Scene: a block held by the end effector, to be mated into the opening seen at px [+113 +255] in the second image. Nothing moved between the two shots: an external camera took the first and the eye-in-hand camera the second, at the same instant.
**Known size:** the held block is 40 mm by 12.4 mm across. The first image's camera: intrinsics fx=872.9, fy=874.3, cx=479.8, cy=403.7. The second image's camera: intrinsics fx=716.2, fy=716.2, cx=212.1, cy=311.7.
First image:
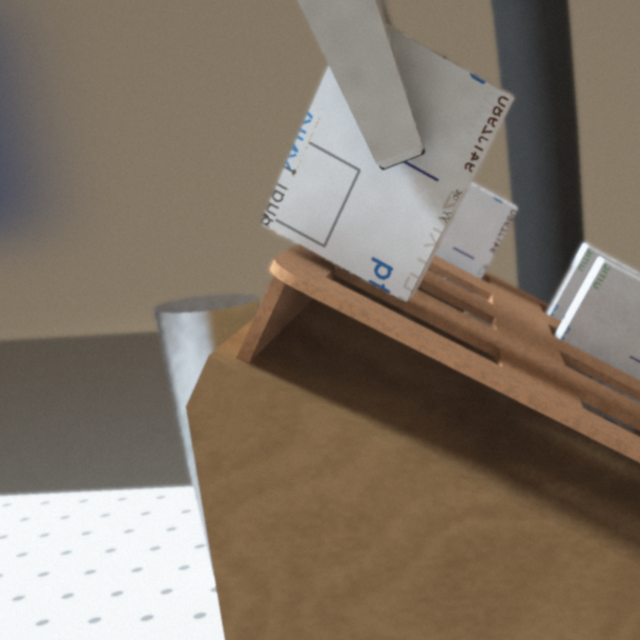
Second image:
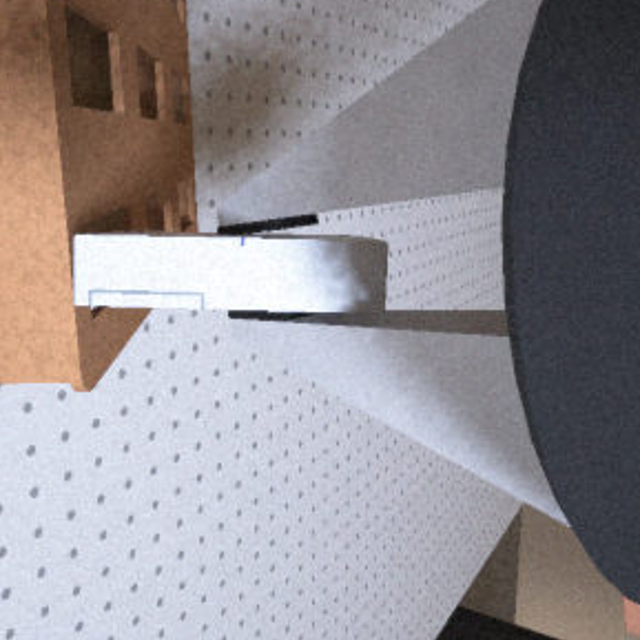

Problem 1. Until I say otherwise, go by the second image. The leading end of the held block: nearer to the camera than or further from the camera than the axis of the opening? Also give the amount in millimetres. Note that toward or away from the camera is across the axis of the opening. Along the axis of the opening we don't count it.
23 mm nearer

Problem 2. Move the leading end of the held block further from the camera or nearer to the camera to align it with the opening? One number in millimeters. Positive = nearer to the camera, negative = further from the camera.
-23

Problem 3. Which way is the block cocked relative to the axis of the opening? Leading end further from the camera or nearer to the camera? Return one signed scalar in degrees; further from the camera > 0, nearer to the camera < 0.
-1

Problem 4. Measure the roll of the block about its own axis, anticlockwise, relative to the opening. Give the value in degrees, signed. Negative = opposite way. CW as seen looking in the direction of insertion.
-6

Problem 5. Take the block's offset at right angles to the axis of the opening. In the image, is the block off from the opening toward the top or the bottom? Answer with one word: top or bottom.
bottom

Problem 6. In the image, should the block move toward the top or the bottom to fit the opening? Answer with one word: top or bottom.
top

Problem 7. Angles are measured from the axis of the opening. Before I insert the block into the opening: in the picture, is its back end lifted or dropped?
Dropped

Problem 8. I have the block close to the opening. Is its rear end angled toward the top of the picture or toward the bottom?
Bottom

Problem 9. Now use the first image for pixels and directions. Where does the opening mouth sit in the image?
[417, 314]

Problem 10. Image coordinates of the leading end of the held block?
[339, 260]

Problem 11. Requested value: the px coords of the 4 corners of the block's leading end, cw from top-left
[261, 225], [277, 221], [412, 294], [403, 302]

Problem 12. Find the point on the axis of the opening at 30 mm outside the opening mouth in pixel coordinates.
[472, 206]

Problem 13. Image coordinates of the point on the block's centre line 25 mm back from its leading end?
[382, 169]

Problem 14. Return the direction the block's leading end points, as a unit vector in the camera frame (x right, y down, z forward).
[-0.47, 0.83, 0.30]

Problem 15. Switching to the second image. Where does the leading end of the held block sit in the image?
[100, 263]

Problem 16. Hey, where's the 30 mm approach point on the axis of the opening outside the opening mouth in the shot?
[240, 250]

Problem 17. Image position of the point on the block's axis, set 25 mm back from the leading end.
[223, 266]

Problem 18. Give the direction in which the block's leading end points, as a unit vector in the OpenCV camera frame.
[-1.00, -0.03, 0.08]

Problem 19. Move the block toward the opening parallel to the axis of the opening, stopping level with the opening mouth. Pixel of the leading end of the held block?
[87, 263]

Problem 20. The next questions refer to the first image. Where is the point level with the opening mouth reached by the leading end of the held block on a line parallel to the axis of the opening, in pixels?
[334, 270]

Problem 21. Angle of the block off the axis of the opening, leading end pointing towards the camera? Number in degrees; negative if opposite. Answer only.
-3

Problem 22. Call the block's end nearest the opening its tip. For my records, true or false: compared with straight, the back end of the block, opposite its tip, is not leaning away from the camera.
True
